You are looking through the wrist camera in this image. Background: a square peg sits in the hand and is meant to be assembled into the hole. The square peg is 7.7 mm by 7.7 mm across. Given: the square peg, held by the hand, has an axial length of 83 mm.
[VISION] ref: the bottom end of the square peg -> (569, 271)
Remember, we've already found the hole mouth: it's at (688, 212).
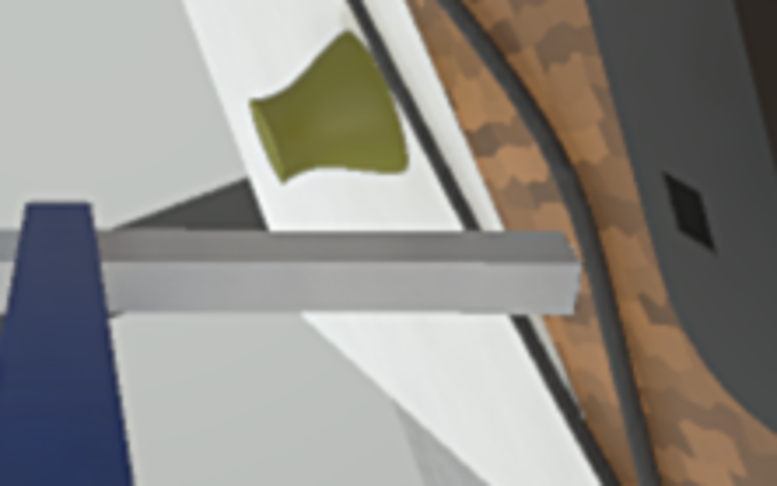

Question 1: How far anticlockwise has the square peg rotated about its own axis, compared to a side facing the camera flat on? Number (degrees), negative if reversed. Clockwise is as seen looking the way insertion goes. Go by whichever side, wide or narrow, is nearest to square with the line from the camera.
-34
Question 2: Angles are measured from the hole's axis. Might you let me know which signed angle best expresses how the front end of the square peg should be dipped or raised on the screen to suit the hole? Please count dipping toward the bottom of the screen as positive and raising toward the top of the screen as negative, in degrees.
-20°
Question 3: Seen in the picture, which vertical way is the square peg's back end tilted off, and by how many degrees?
Up, 20°
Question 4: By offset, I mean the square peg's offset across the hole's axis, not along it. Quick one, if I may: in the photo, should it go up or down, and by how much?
Up, 1.5 mm
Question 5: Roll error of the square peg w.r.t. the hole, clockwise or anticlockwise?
clockwise
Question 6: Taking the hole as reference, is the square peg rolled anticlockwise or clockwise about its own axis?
clockwise
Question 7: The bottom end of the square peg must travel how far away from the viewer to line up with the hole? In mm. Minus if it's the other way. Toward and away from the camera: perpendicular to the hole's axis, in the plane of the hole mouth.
-4.2
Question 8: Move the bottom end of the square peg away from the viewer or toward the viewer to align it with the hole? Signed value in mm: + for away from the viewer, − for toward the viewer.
-4.2
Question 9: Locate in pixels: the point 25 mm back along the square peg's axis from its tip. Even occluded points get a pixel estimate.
(378, 271)
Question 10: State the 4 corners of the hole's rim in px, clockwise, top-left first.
(661, 171), (699, 193), (716, 255), (676, 230)
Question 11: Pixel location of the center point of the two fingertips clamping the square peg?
(58, 261)
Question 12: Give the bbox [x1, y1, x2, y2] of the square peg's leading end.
[557, 234, 583, 309]
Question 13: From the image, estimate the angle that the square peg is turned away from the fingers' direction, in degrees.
90
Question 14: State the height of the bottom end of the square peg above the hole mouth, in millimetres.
16.0
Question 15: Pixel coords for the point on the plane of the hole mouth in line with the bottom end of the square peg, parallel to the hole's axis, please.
(681, 228)
